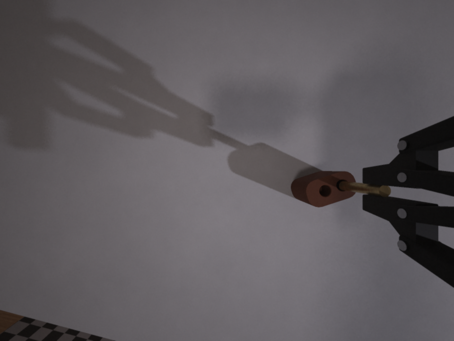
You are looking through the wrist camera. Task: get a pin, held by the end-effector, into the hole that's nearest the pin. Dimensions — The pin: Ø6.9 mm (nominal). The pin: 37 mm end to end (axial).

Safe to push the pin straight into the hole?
Yes. It's lined up and straight, so guide it straight in.
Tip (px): x=343, y=185
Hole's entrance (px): x=342, y=185
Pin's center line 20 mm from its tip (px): x=363, y=188
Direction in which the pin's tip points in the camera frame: [0.00, 0.00, 1.00]
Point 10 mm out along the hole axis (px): x=351, y=186
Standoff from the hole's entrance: 0.000 m
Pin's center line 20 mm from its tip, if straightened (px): x=363, y=188
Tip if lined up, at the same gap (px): x=342, y=185
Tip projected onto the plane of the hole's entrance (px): x=343, y=185
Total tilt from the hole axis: 0°
